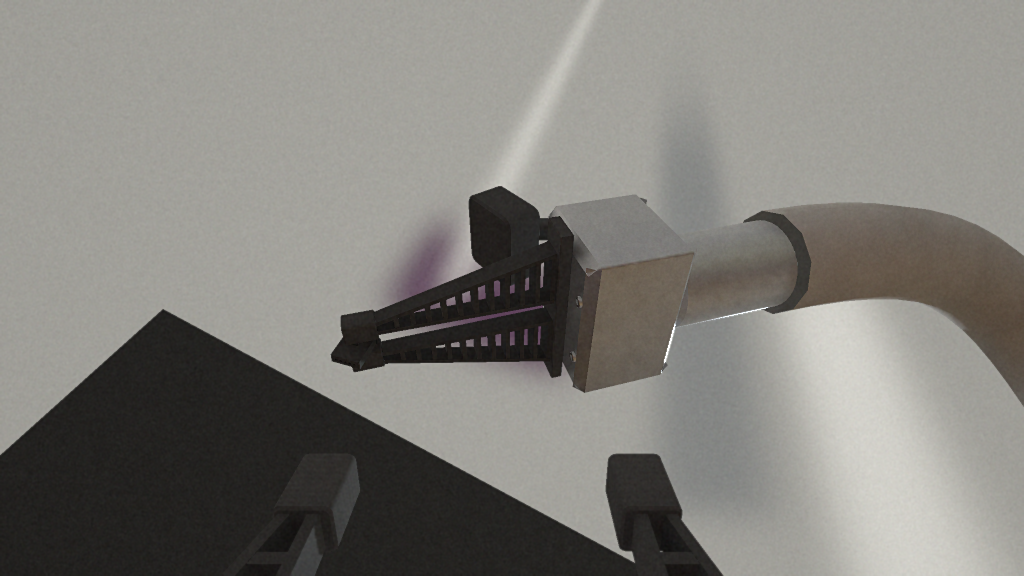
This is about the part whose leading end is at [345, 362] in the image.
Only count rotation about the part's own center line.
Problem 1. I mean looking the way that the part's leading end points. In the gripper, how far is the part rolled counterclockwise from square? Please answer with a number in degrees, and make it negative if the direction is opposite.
8
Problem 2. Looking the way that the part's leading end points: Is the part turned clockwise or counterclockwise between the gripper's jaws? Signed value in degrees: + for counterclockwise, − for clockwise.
8
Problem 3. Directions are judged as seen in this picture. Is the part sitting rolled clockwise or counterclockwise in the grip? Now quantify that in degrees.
Clockwise, 8 degrees
